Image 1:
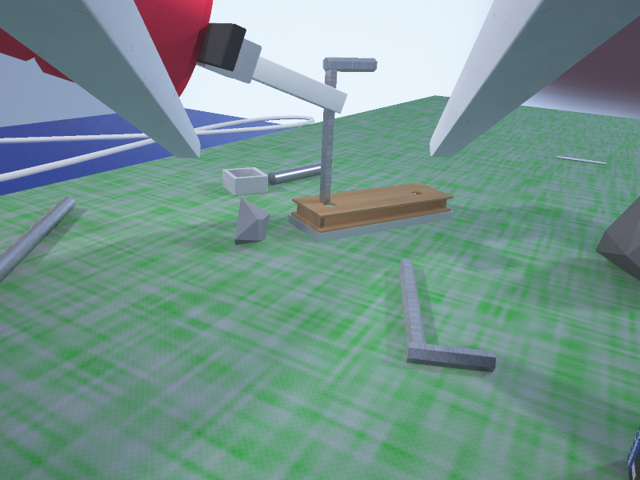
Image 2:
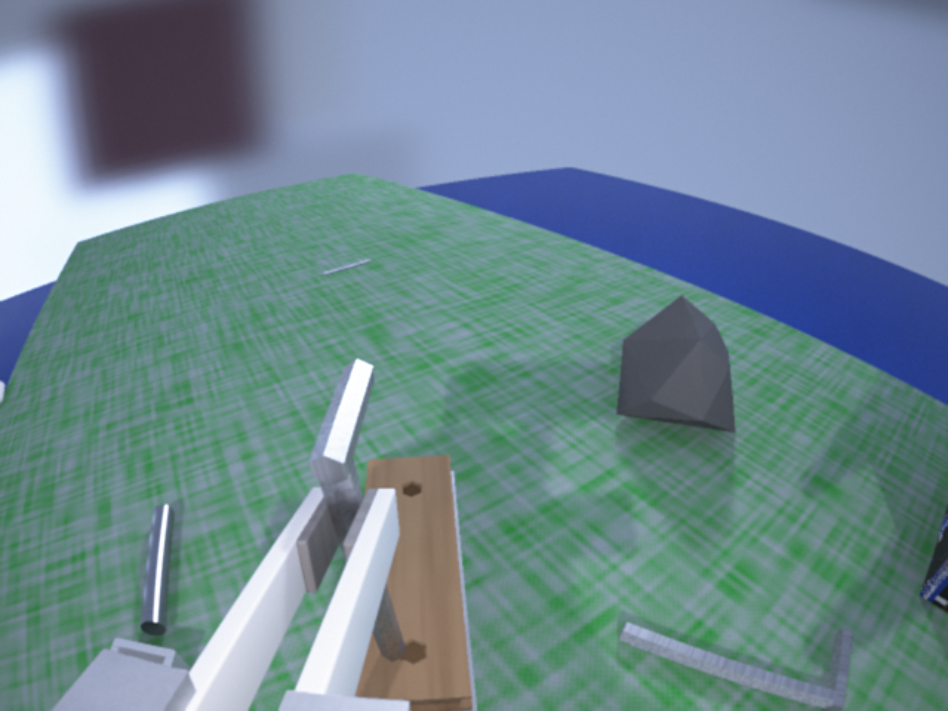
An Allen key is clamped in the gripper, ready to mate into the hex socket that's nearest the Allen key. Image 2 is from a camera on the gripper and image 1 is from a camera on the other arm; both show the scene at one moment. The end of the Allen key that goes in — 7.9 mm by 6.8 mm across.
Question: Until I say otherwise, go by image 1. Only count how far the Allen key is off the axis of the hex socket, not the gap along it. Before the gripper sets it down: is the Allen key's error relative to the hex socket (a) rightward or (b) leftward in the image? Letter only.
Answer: b

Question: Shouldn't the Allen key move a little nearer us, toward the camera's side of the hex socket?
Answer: Yes

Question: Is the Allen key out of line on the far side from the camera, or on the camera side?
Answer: On the far side from the camera, 4.9 mm.

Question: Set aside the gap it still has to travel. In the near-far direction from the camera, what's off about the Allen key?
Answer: It's too far from the camera.
